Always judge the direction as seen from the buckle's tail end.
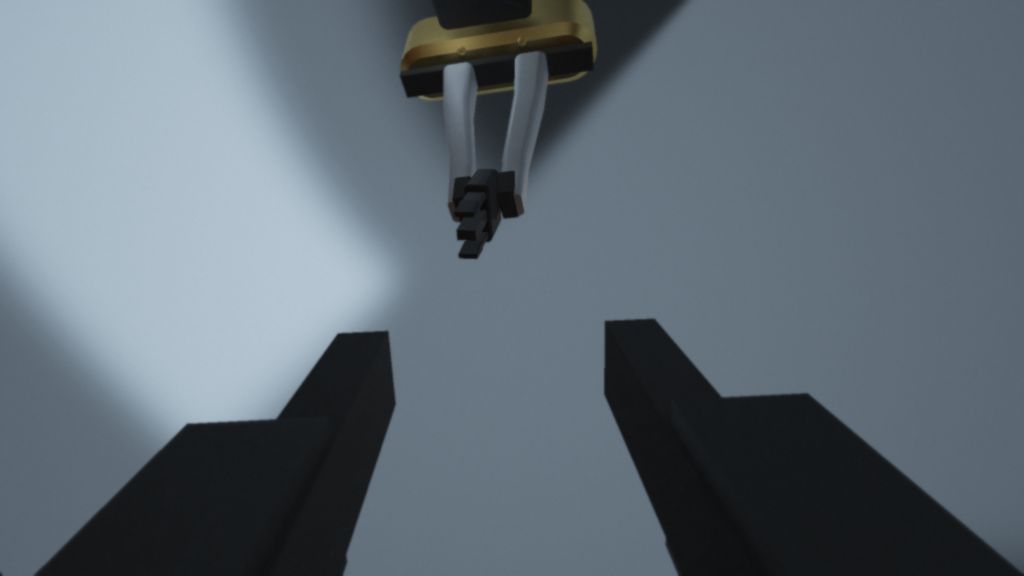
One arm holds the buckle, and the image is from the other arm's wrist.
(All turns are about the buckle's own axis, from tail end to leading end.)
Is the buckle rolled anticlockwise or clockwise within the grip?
Anticlockwise
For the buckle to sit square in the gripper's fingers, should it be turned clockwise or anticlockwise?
Clockwise
